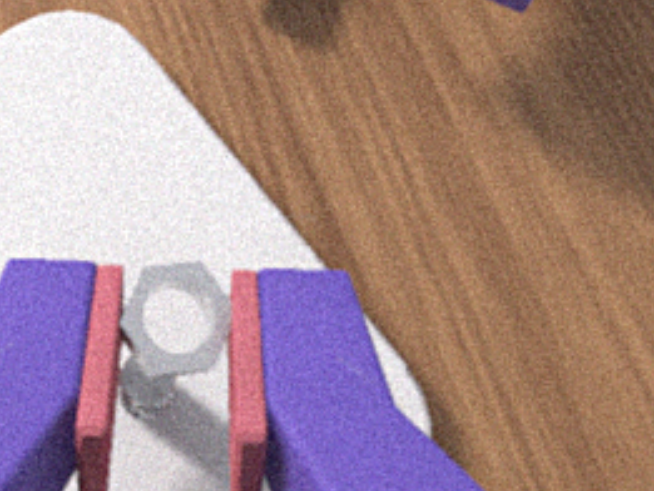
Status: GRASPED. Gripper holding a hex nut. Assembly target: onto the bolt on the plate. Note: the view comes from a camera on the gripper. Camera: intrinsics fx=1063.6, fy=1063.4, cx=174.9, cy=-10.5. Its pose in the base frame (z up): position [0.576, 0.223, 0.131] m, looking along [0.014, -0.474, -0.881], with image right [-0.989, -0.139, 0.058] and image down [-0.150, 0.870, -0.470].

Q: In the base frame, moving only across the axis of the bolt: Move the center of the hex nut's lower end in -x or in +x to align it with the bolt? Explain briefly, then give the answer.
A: Move right ≈ -1.9 mm, along [-0.99, -0.14, 0.00]
Move down in the image ≈ 3.6 mm, along [-0.14, 0.99, 0.00]
x: -1.9 × -0.99 + 3.6 × -0.14 = 1.4 mm
Answer: +x
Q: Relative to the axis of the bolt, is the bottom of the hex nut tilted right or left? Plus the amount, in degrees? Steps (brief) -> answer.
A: Bottom at (172, 324)
10 mm back along its center line: (186, 307)
If it were straight, that would be at (178, 302)
The difference has a component of 8.2 px right
At about 11.3 px/mm, that's 8.2 / 11.3 = 0.7 mm
Its upper end leans asin(0.7 / 10) = 4° that way, so its bottom points left
Answer: left, 4°
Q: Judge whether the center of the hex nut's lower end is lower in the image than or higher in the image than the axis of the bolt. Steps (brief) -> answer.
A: Bottom at (172, 324), bolt at (148, 376)
Gap along the axis ≈ 8.6 mm
Pushed straight on, it lands at (167, 340)
Its miss has a component of 36.3 px up in the image
Scale that way ≈ 10.15 px/mm
Offset = 36.3 / 10.15 = 3.6 mm
Answer: higher
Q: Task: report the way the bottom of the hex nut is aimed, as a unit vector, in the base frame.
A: [0.08, -0.03, -1.00]
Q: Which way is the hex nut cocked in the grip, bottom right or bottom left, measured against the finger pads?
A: left
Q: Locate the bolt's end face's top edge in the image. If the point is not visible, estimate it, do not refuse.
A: (148, 347)
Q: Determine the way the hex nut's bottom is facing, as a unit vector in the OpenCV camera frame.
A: [-0.13, 0.43, 0.89]
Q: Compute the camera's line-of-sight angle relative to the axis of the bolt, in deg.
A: 8°
